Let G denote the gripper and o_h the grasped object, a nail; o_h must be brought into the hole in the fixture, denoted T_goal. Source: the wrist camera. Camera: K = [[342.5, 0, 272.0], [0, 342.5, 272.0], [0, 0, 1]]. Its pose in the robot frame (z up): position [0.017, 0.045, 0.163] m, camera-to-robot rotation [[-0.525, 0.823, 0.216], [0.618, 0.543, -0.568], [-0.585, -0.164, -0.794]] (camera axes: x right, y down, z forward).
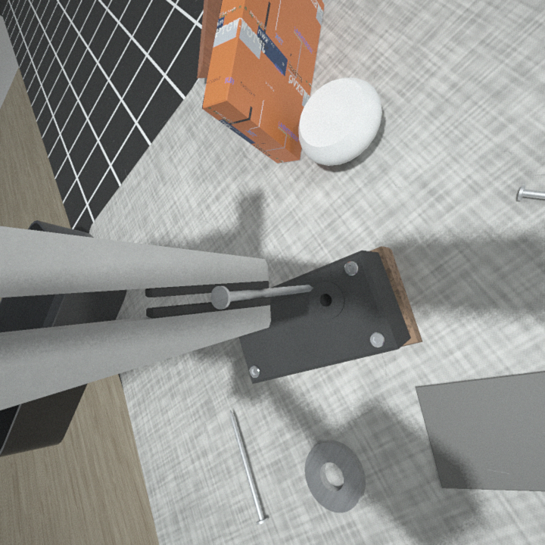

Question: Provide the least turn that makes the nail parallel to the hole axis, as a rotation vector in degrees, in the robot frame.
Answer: [0, 0, 0]
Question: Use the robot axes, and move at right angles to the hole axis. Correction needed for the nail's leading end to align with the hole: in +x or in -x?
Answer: +x
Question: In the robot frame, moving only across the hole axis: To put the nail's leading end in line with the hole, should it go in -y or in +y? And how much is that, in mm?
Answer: +y, 7.3 mm
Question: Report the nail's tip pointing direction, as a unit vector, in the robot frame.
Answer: [-0.10, -0.15, -0.98]
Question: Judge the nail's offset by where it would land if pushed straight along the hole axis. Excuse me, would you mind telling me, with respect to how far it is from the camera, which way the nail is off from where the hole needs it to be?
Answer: Too far from the camera
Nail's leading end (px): (312,287)
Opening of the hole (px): (325,300)
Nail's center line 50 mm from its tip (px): (237,295)
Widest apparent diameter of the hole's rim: 13 px
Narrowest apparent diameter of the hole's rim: 12 px
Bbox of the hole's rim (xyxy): [319, 293, 331, 306]
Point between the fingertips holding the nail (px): (265,292)
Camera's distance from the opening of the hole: 14.0 cm
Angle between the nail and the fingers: 23°
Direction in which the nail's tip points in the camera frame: [0.53, -0.01, 0.85]
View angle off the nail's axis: 26°
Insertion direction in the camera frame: [0.54, -0.01, 0.84]
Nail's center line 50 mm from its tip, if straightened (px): (236,296)
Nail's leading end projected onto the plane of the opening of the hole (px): (312,287)
